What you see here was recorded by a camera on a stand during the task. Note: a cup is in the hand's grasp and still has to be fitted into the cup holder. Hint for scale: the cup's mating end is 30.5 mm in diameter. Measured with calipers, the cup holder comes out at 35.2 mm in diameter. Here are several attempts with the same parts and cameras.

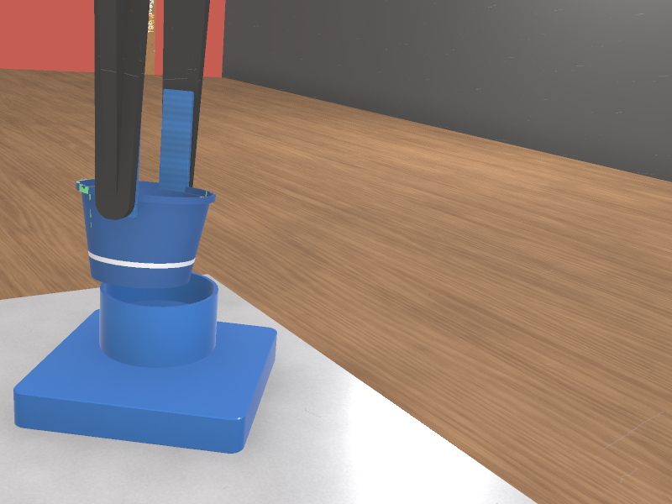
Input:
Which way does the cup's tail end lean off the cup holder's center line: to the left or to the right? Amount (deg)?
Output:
right, 3°

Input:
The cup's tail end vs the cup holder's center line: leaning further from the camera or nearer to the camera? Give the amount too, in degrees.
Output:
further, 7°

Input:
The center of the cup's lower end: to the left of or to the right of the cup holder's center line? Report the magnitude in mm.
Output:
left, 6.1 mm

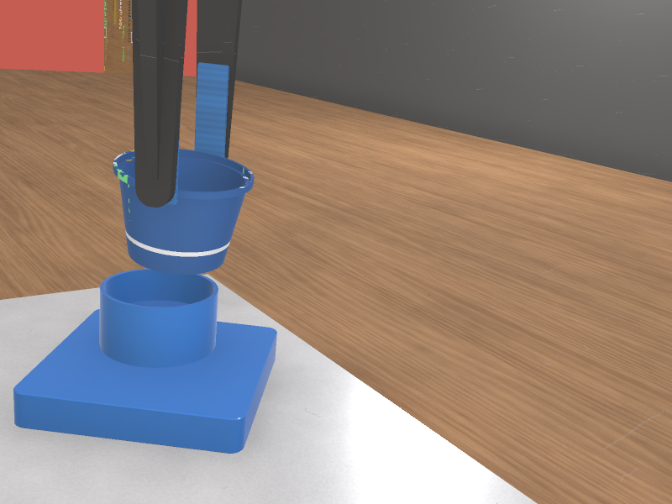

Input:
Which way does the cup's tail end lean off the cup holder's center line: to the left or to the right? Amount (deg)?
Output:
right, 3°

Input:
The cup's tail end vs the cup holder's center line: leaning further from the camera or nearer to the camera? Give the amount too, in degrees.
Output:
nearer, 6°

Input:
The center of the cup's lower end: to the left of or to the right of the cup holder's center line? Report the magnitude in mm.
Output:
right, 5.0 mm

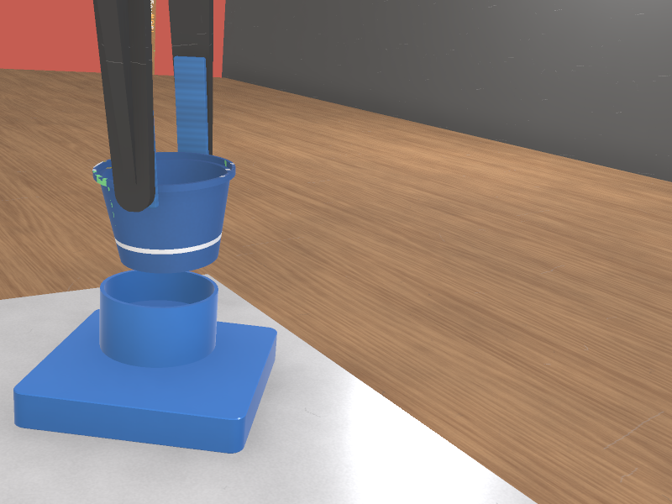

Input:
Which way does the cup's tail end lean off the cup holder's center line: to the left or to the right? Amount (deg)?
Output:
left, 4°

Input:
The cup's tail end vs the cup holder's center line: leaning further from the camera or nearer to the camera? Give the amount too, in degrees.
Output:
nearer, 2°

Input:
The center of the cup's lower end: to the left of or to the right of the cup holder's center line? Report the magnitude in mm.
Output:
right, 2.8 mm
